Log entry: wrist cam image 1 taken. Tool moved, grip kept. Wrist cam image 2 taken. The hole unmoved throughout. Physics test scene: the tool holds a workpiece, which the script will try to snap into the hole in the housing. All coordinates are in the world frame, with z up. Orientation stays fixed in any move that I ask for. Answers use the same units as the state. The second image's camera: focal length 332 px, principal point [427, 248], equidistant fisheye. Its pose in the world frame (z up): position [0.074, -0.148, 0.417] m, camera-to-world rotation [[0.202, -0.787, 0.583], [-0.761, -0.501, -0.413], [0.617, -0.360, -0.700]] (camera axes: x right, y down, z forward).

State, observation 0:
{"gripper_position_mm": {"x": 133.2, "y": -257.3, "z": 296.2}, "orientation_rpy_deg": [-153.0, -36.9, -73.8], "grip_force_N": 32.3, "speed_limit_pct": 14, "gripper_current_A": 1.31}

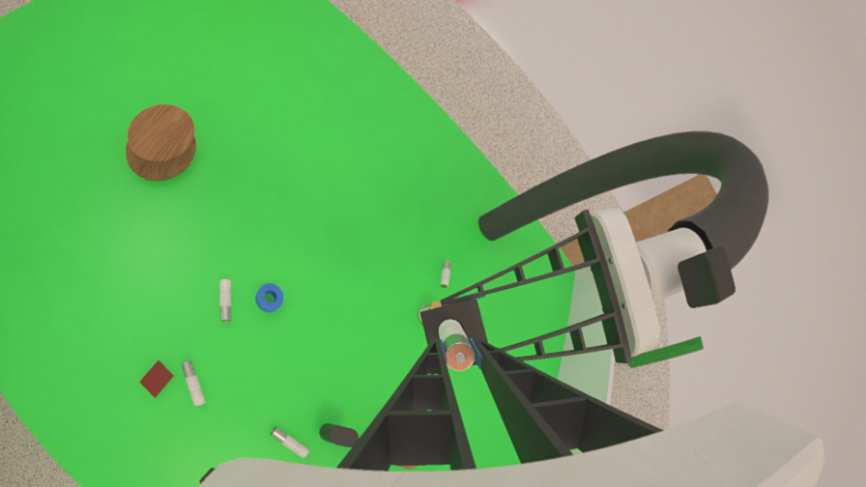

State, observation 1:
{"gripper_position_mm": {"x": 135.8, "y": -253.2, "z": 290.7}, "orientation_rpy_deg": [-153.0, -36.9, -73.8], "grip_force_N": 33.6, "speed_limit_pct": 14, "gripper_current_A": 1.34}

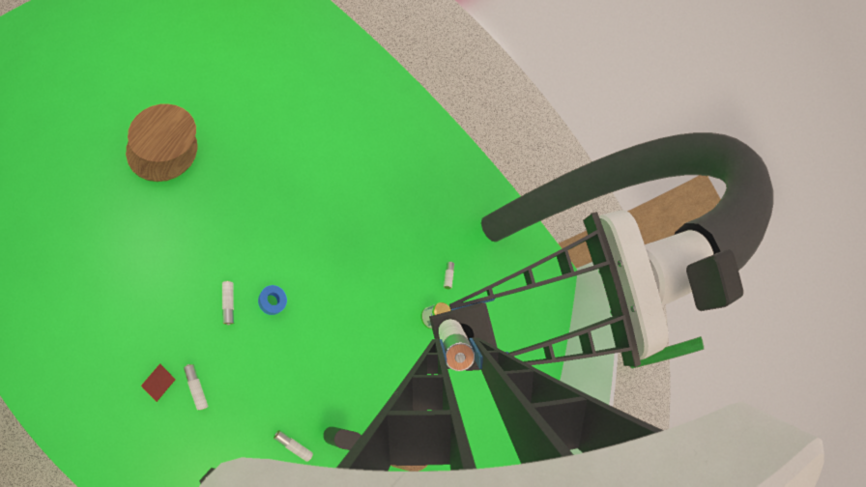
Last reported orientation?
[-153.0, -36.9, -73.8]
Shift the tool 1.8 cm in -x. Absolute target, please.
{"x": 117.8, "y": -253.2, "z": 290.7}
